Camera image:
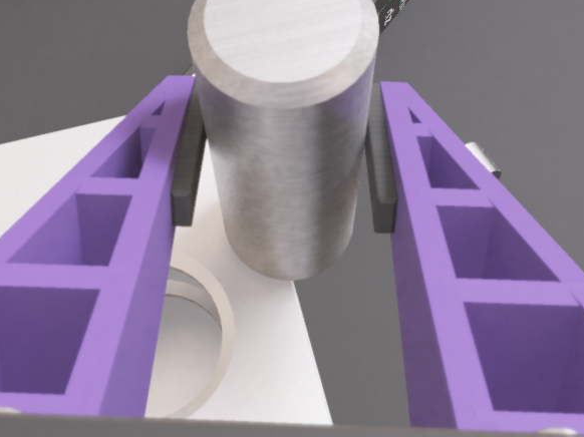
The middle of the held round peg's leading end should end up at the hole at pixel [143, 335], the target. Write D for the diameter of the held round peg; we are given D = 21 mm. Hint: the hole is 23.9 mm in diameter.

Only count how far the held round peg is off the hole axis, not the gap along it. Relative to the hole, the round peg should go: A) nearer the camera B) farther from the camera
A
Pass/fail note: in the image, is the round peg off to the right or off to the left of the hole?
Off to the right
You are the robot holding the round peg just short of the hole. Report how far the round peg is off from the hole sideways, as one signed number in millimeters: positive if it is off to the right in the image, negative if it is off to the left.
+26.2 mm
